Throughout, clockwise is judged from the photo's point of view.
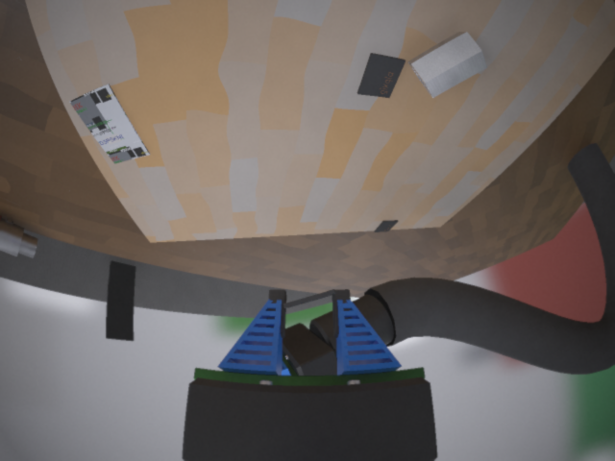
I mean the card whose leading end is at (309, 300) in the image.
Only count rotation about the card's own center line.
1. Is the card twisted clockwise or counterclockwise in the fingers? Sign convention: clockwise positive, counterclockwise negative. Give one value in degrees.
-16
